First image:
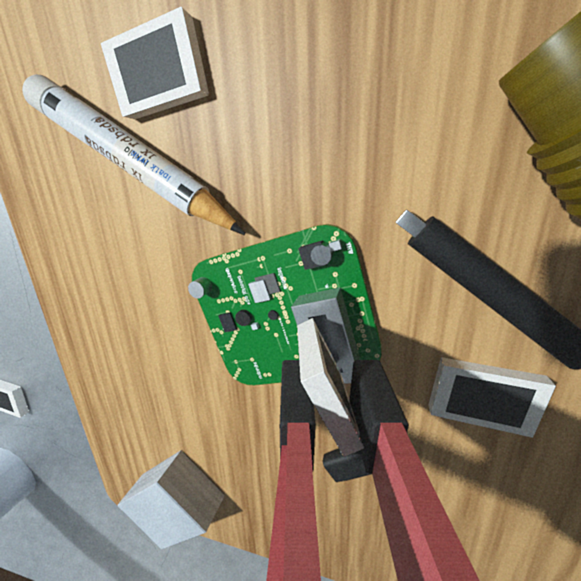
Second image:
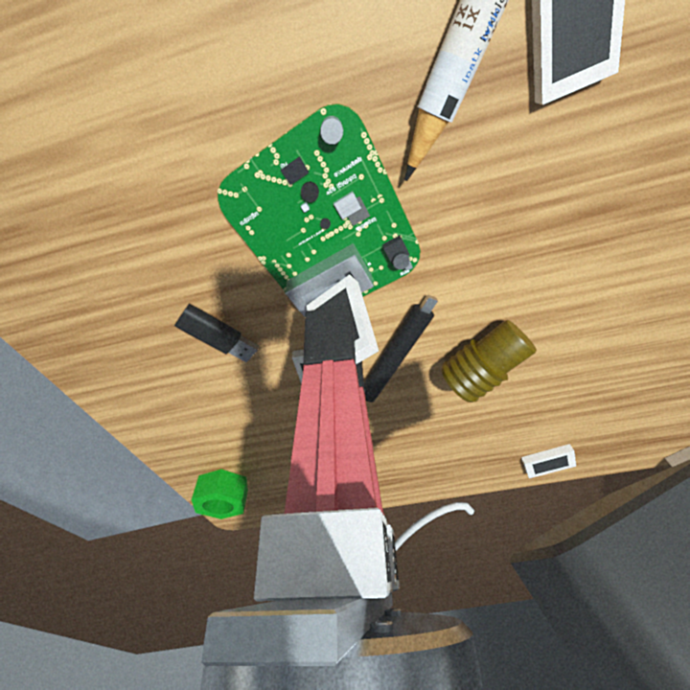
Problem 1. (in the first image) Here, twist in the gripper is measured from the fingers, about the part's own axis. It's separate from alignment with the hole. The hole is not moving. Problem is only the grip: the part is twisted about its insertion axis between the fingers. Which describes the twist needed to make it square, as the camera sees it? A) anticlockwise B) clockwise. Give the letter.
B
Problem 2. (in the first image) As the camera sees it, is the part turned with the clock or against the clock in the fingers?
against
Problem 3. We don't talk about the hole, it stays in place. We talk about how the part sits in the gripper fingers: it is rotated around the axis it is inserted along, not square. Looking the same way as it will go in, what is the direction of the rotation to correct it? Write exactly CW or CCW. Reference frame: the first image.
CW
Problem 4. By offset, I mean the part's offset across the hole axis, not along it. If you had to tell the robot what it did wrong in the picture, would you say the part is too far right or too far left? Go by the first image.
I'd say it's too far left.
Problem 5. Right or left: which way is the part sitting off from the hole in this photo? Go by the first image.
left
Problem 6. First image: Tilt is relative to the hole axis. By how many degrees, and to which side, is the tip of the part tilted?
14° to the left
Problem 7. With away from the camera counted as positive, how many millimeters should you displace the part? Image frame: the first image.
1.0 mm
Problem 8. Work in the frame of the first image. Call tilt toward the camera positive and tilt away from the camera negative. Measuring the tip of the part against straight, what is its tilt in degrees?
-10°
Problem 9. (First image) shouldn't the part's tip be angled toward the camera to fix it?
yes
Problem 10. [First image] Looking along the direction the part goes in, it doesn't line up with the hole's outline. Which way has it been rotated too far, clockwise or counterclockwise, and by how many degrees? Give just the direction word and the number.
counterclockwise 10
